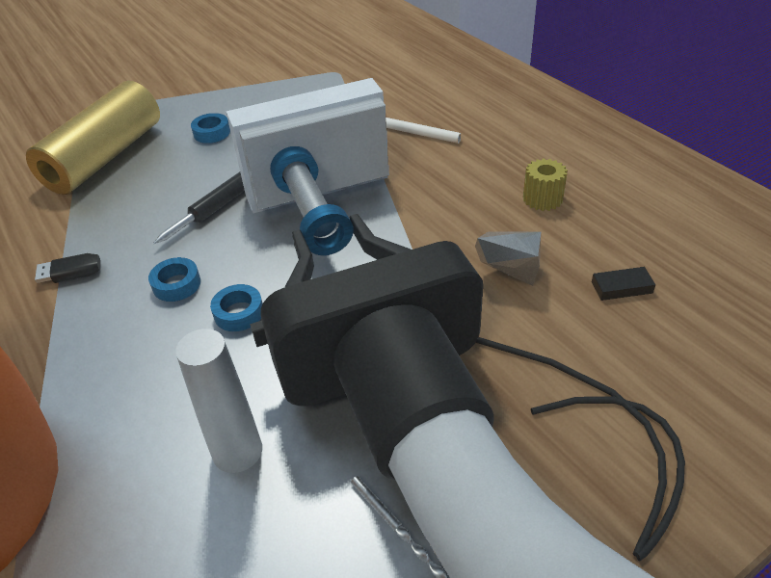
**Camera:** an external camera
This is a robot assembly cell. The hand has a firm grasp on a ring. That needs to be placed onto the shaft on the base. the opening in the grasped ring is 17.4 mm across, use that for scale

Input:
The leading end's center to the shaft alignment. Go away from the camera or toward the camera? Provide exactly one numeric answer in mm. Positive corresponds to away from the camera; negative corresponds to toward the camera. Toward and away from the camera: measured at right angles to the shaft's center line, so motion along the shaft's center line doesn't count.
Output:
0.8
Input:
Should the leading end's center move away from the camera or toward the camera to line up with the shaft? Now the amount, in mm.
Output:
away, 0.8 mm
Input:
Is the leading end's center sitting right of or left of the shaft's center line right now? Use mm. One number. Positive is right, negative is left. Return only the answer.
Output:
0.5
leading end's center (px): x=323, y=225
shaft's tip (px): x=323, y=225
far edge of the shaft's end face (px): x=327, y=234
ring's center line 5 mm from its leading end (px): x=326, y=230
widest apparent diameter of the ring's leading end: 50 px
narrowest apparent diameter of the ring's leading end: 39 px
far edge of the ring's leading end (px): x=332, y=242
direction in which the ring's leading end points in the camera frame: [-0.36, -0.64, 0.68]
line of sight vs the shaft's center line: 40 deg
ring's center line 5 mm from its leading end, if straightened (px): x=326, y=230
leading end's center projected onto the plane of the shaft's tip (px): x=323, y=224
